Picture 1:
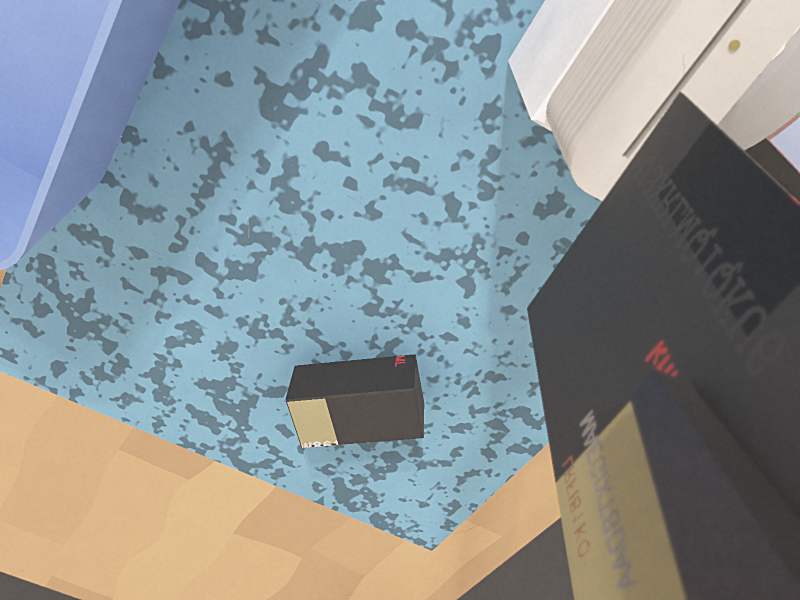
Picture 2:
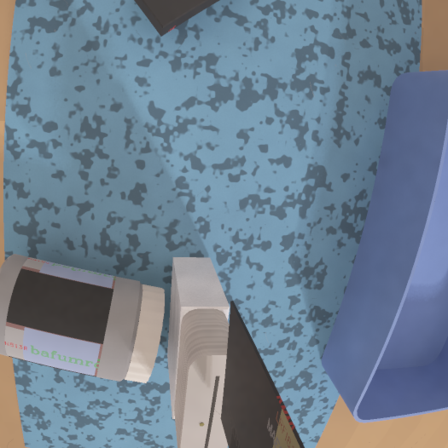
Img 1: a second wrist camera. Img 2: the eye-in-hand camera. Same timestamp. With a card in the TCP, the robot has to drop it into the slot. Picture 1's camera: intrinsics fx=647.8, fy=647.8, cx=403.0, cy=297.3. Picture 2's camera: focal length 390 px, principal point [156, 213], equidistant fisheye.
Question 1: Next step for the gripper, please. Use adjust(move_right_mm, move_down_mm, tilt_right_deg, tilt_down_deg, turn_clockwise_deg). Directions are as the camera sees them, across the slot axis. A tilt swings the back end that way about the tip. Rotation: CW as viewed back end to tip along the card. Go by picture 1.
adjust(18.7, -32.9, 2, 1, 3)

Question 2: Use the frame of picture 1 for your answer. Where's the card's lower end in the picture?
[597, 211]

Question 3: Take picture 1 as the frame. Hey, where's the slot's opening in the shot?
[719, 35]

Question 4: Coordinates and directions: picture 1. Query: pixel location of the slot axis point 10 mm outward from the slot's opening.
[740, 47]

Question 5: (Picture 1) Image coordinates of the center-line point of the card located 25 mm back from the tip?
[623, 273]

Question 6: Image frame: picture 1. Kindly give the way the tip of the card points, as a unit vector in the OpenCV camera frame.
[0.07, -0.54, 0.84]

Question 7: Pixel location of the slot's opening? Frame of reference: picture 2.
[210, 423]

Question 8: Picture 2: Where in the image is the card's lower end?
[226, 366]

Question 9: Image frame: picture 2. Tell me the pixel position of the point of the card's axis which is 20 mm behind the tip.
[239, 403]

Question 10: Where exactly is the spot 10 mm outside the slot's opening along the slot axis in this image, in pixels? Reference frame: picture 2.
[213, 440]

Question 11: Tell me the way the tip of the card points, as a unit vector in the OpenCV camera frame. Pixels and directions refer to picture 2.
[-0.06, -0.26, 0.96]

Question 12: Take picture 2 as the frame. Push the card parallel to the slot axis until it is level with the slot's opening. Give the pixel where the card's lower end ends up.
[223, 354]

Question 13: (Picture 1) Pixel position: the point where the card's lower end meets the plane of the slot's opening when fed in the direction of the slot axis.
[589, 196]

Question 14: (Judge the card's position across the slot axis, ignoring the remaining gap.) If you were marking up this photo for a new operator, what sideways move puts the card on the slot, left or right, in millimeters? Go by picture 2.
Left, 11.2 mm

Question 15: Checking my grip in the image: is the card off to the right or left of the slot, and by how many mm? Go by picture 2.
Right, 11.2 mm
